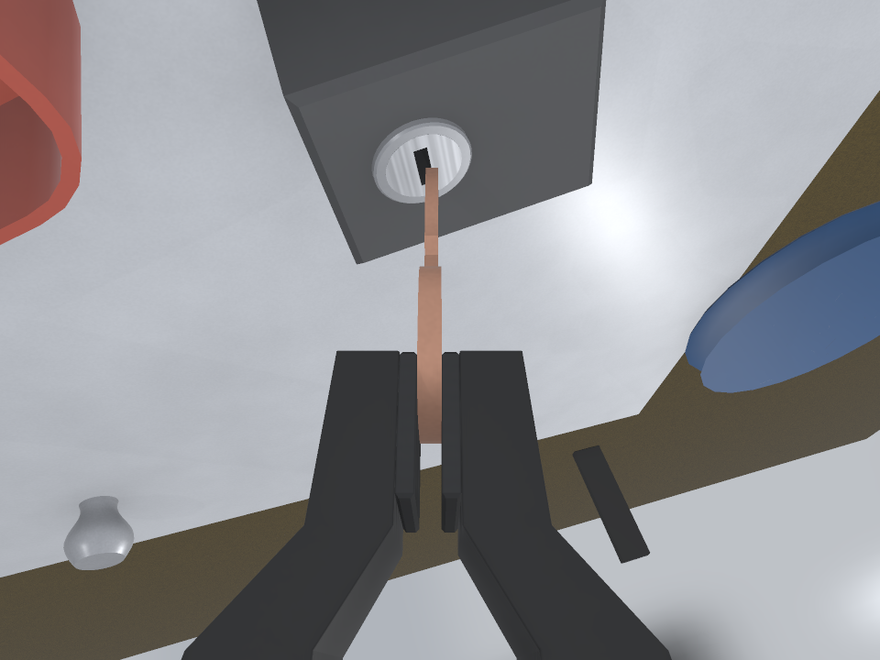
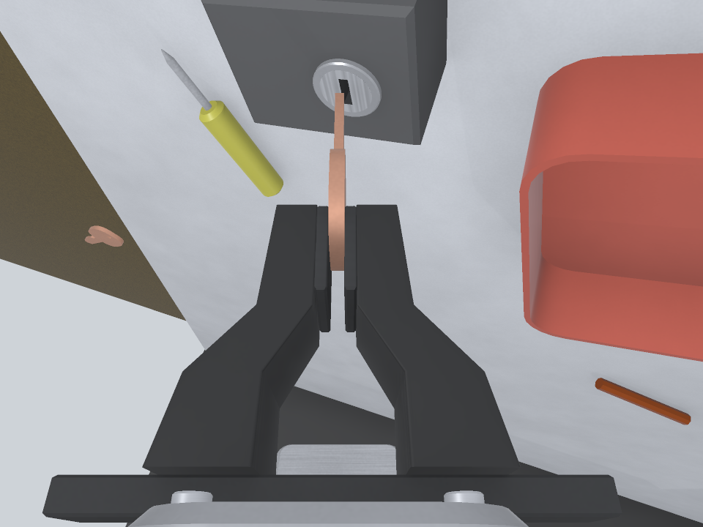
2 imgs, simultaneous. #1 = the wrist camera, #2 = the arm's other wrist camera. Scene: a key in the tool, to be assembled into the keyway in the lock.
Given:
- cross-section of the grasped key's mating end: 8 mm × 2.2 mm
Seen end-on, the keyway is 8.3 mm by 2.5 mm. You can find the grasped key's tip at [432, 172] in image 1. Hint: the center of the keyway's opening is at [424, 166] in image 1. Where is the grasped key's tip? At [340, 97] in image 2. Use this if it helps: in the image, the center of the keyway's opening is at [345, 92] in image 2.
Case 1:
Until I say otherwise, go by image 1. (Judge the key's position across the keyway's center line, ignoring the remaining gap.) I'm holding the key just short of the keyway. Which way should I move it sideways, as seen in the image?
Left.
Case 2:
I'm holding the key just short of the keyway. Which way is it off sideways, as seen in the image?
Right.
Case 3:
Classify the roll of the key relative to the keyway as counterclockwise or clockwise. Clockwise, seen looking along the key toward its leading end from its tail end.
Clockwise
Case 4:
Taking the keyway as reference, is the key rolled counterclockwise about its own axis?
No
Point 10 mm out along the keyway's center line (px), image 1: [440, 206]
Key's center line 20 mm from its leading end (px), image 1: [431, 267]
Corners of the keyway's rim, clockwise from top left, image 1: [413, 151], [426, 146], [434, 181], [421, 185]
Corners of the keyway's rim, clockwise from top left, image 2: [338, 78], [347, 79], [352, 104], [343, 103]
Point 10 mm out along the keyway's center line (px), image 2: [333, 121]
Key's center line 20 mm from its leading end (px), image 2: [339, 156]
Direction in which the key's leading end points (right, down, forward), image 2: [0.00, -0.86, 0.51]
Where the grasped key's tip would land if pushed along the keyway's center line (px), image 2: [342, 91]
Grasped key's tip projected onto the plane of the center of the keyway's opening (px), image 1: [429, 165]
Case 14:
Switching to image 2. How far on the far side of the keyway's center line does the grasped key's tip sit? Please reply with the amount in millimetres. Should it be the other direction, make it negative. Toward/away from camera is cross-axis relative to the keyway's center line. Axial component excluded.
0.4
